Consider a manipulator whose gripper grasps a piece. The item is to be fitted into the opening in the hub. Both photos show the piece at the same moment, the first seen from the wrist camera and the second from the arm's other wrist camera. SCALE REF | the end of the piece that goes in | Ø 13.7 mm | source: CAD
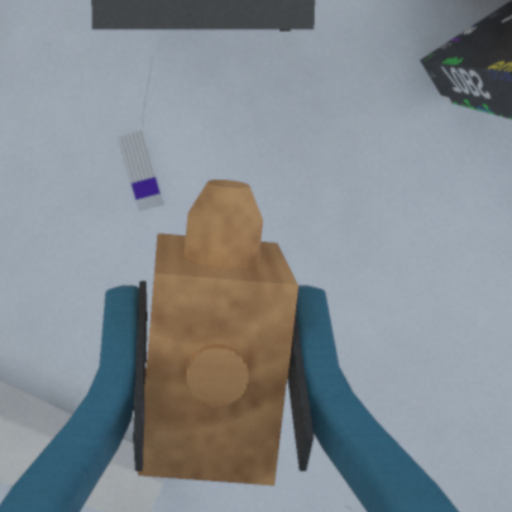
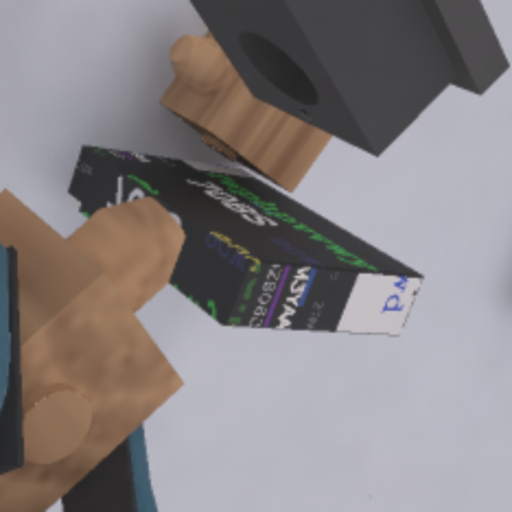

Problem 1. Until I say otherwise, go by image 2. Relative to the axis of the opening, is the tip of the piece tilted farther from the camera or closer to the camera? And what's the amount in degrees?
farther, 3°
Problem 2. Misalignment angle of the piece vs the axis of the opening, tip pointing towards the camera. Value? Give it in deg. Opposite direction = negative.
-3
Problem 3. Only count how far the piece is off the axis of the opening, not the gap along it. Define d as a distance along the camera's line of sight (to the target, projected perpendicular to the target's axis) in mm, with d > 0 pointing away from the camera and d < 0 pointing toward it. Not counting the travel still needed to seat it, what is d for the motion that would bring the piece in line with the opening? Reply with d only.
3.6
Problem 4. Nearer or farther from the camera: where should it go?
farther
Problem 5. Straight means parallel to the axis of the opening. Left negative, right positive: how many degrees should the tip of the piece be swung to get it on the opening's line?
-3°
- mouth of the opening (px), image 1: (227, 29)
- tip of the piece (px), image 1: (228, 183)
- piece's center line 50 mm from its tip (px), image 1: (203, 440)
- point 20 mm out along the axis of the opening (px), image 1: (226, 141)
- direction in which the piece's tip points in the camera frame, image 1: [0.08, -0.98, -0.19]
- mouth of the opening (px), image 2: (277, 68)
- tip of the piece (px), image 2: (165, 217)
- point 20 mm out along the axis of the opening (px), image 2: (179, 167)
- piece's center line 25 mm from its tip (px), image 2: (29, 339)
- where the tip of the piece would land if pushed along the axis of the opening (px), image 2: (301, 79)
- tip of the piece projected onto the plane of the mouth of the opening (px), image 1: (230, 29)
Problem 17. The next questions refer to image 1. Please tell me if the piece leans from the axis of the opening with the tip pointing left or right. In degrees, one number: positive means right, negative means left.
5
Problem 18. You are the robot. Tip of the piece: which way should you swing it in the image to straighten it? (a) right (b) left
b
